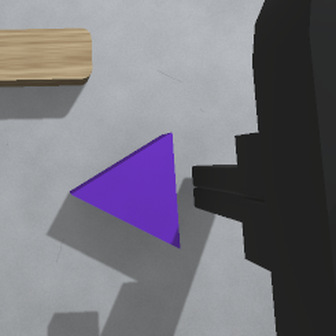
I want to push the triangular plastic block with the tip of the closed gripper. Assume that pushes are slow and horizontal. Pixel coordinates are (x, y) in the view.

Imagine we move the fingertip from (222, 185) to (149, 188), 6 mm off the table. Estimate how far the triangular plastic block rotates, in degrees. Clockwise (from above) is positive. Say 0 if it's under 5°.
0
